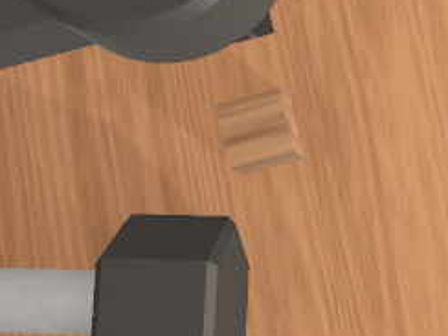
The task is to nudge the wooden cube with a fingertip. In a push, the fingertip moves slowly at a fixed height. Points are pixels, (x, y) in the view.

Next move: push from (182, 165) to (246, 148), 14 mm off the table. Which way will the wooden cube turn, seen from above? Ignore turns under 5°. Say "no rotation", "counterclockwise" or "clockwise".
counterclockwise
